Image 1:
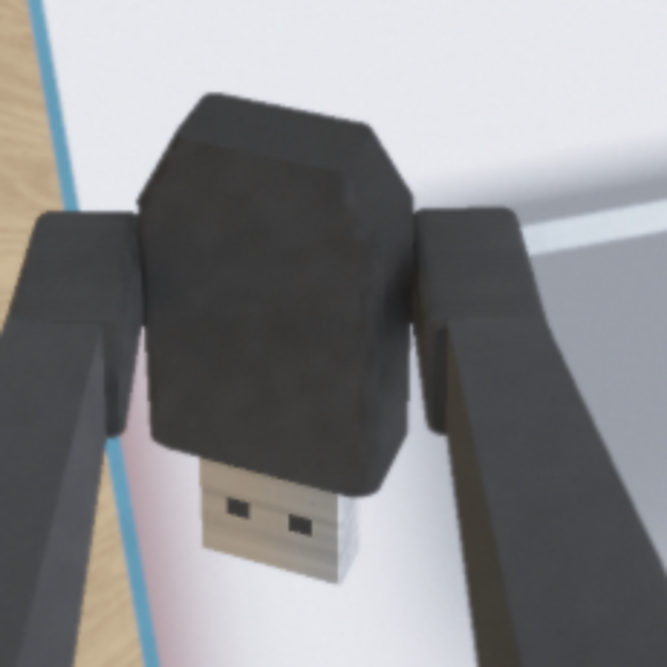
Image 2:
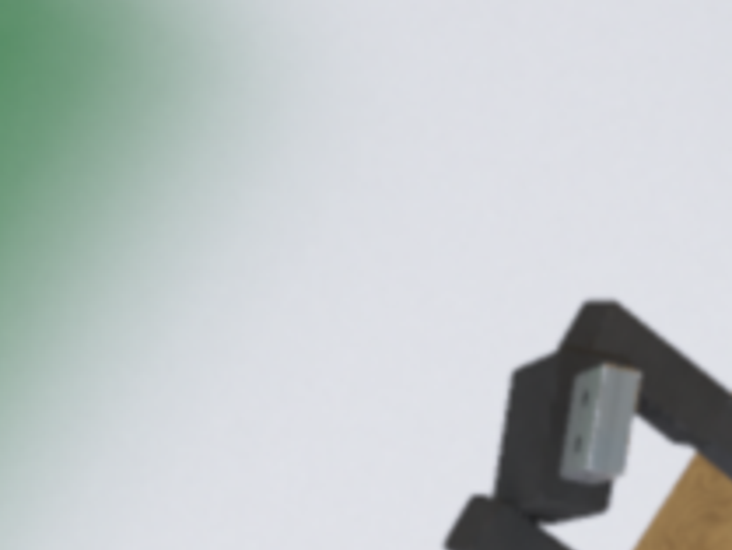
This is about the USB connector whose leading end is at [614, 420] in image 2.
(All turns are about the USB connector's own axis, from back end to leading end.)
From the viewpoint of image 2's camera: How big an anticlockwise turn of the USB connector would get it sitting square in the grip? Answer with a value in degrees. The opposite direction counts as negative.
-22
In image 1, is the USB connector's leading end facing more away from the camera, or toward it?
Away
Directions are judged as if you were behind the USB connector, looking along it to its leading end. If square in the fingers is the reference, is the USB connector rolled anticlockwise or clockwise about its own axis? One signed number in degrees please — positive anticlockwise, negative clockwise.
-22
